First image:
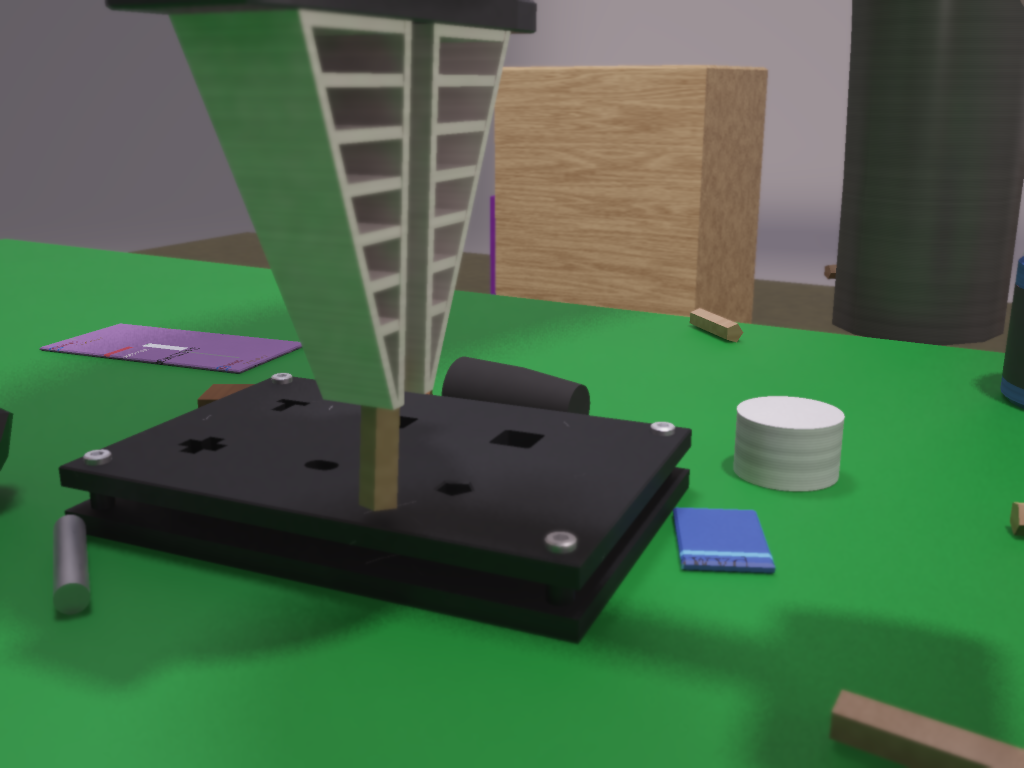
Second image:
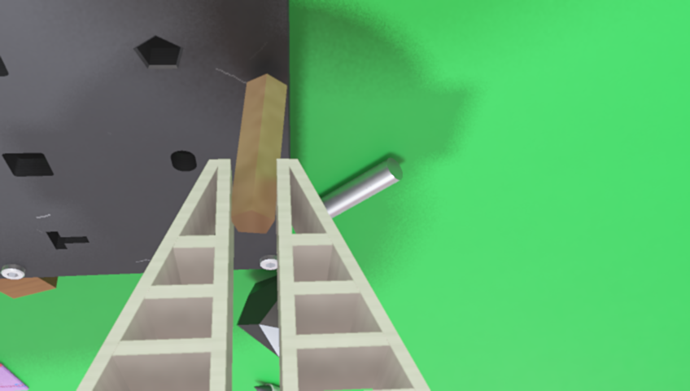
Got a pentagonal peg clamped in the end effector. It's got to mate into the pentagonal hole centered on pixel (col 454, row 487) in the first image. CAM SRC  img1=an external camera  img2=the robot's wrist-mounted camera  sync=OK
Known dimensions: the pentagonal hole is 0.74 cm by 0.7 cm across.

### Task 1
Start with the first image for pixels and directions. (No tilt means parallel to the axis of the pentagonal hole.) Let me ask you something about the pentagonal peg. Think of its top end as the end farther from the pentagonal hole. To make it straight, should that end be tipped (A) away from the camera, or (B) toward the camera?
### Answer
B
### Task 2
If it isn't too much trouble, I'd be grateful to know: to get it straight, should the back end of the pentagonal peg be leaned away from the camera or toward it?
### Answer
Toward
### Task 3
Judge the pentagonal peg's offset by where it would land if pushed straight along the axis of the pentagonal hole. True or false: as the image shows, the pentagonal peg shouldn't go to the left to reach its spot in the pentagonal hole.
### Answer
True
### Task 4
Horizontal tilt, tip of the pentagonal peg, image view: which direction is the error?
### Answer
Left
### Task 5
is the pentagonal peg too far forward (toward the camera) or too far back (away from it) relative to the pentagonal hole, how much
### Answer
too far forward, 12.5 mm
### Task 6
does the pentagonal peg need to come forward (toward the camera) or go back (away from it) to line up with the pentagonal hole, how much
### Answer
back, 12.5 mm
